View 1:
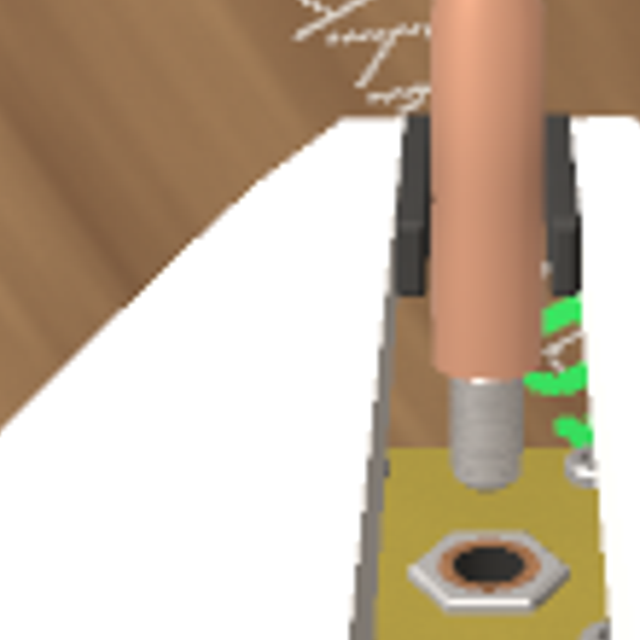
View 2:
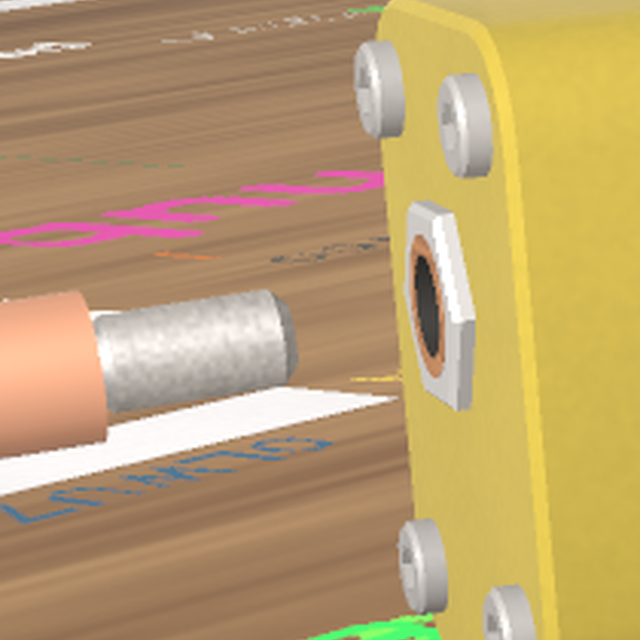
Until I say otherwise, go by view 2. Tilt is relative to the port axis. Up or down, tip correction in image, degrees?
Down 3°
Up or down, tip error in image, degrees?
Up 3°
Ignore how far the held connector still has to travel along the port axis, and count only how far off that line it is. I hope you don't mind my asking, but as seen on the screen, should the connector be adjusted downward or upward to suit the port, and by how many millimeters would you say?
Upward, 1 mm
